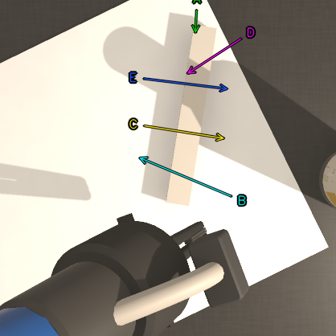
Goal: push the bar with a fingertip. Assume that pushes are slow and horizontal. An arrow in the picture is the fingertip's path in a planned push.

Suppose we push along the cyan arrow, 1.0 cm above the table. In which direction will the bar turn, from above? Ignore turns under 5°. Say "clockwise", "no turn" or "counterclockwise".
clockwise
